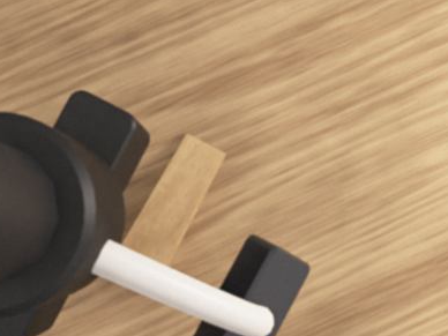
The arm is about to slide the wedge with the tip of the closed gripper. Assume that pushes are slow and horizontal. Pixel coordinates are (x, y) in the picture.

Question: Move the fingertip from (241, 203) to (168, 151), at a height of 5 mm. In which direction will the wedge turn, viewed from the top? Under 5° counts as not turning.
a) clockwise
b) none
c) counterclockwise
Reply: c
